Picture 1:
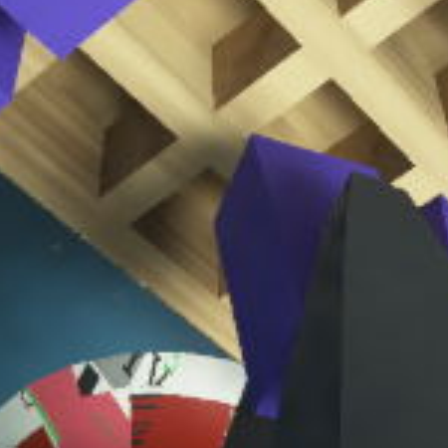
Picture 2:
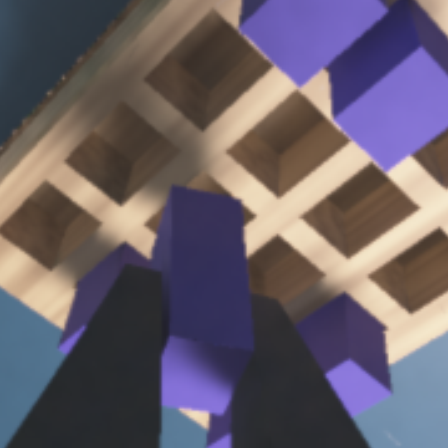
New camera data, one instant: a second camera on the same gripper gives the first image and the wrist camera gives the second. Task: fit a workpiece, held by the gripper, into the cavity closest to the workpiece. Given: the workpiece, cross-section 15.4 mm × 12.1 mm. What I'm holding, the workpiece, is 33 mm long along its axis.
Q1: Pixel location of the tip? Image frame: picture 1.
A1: (294, 195)
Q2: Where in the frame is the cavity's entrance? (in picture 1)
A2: (331, 154)
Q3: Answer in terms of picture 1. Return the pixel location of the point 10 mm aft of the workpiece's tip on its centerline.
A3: (309, 243)
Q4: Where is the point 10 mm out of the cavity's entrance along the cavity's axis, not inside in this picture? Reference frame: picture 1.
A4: (338, 204)
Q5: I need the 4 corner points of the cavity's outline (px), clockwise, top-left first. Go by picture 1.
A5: (242, 141), (331, 76), (416, 166), (330, 224)
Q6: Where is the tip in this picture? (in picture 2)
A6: (195, 225)
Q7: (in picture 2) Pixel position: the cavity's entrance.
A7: (199, 220)
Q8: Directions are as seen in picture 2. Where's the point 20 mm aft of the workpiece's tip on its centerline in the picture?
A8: (196, 310)
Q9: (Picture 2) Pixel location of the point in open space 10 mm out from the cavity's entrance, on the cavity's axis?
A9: (194, 252)
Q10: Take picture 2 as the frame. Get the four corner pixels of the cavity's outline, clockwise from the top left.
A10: (142, 224), (204, 170), (257, 216), (195, 266)
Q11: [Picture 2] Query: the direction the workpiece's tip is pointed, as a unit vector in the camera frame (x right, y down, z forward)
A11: [-0.01, -0.71, 0.70]
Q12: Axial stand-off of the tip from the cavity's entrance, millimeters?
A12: 8.9 mm
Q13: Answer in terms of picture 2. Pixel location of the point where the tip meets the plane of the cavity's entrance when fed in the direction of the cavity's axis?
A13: (199, 197)
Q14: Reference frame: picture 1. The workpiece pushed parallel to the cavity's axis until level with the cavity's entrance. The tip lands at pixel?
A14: (289, 150)
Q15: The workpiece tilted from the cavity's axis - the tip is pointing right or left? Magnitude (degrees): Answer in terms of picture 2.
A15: 7° left
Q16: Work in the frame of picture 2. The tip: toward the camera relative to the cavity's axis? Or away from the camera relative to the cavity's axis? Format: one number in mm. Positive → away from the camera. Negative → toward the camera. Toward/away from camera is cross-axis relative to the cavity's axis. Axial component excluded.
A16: -5.0
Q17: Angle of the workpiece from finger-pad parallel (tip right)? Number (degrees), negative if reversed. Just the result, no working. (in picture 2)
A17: -4
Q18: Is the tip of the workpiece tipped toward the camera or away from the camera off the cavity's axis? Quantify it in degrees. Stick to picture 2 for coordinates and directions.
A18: 5° toward
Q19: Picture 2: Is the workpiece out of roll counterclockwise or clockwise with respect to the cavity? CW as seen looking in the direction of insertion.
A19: counterclockwise
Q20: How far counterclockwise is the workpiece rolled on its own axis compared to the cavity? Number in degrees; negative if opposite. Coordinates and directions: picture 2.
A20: 27
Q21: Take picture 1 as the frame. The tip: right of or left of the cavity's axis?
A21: left
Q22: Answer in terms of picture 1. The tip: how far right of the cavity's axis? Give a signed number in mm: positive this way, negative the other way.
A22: -4.9
